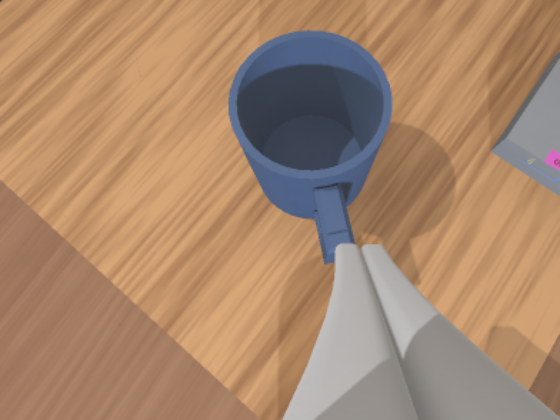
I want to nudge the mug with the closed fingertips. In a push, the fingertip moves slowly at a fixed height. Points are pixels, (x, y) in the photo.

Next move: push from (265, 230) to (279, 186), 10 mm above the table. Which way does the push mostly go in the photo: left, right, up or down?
up

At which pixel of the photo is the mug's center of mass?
(313, 152)

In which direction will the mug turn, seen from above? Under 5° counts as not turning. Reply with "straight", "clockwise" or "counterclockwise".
clockwise
